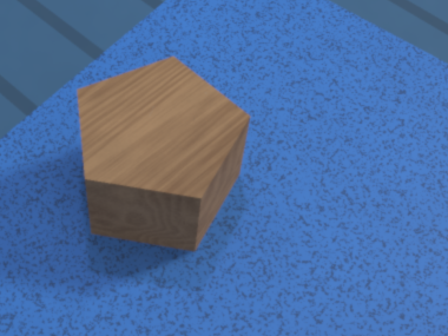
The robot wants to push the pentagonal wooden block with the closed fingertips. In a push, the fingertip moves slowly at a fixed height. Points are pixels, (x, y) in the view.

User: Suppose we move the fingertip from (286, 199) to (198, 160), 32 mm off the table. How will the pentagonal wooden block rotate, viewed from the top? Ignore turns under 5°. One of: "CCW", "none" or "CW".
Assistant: none
